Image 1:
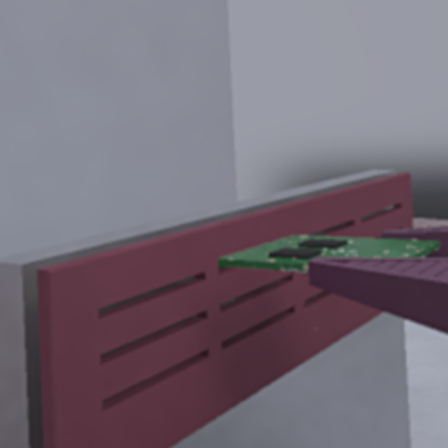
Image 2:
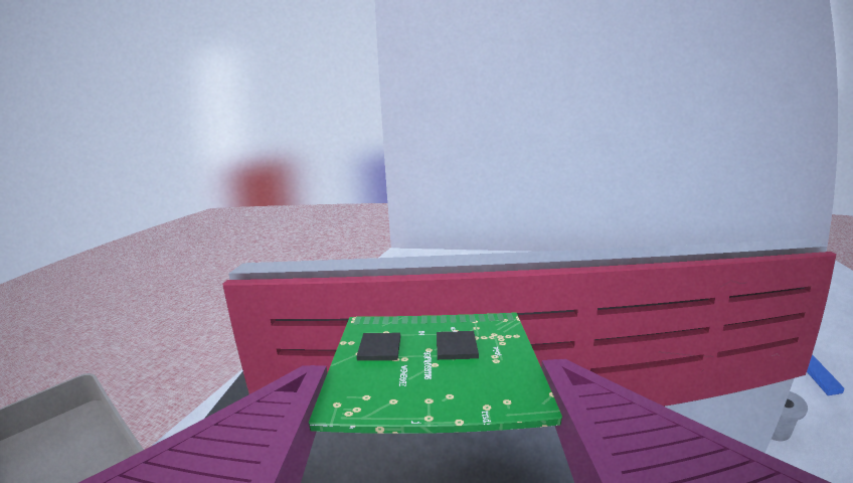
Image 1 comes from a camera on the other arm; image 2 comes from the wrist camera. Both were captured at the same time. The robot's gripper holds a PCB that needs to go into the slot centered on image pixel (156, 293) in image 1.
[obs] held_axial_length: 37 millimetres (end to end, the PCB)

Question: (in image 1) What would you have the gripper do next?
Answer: Tilt the PCB's back end 2.1 degrees toward the camera, pivoting on its leading end. Shift the PCB 0.0112 m down in the image and 0.0223 m toward the camera. Then slide it straight in.
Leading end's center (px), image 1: [258, 249]
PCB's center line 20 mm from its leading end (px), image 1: [338, 253]
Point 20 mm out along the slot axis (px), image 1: [236, 301]
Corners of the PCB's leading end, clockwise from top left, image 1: [216, 258], [292, 235], [292, 241], [217, 266]
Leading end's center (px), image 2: [433, 318]
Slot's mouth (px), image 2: [337, 322]
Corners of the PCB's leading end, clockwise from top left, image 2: [350, 316], [516, 312], [515, 318], [350, 323]
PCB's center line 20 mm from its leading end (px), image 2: [434, 367]
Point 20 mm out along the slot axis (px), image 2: [315, 363]
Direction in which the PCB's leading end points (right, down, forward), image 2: [0.02, -0.27, 0.96]
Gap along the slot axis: 0.0106 m
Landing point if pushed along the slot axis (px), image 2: [434, 299]
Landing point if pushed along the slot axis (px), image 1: [219, 246]
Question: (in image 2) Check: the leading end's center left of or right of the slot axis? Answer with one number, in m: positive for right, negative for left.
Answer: 0.0207
